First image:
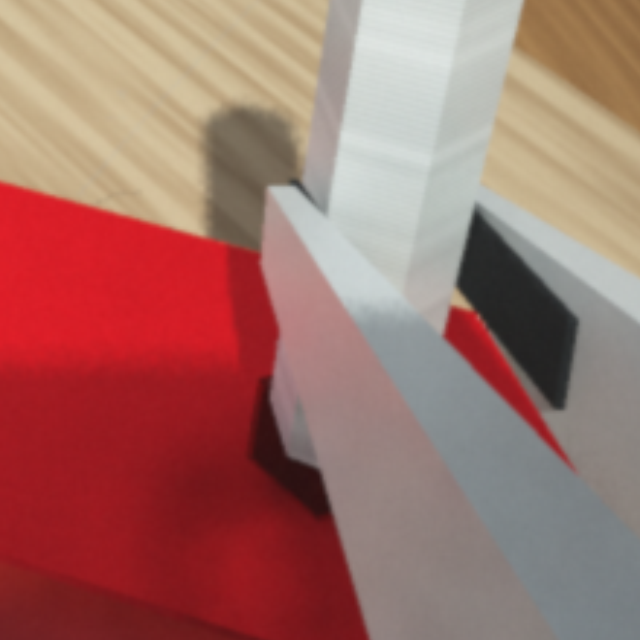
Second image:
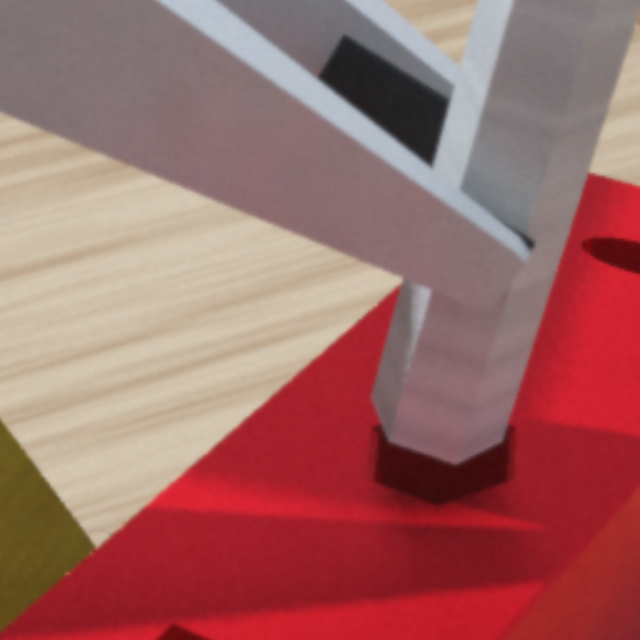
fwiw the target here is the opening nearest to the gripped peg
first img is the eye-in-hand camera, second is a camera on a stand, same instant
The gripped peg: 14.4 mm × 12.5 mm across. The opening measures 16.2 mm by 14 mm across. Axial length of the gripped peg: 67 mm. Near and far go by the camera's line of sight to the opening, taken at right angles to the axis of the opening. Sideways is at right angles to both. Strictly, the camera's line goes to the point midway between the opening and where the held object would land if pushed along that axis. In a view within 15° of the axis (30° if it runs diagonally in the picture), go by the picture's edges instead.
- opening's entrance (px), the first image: (327, 438)
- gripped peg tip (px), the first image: (341, 423)
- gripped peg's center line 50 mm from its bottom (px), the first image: (420, 11)
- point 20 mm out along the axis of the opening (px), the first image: (379, 345)
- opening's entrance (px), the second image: (441, 452)
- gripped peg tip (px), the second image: (436, 419)
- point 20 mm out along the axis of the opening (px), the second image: (435, 293)
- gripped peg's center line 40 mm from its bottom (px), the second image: (534, 86)
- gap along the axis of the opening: 0.4 cm
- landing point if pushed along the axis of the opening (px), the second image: (437, 453)
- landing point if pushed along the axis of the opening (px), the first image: (330, 442)
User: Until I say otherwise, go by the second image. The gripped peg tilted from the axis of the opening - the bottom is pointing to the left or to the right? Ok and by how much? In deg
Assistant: left, 15°
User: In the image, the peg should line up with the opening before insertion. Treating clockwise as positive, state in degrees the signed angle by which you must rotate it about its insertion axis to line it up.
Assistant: +19°
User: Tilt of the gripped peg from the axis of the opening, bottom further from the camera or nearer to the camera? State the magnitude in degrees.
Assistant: further, 1°
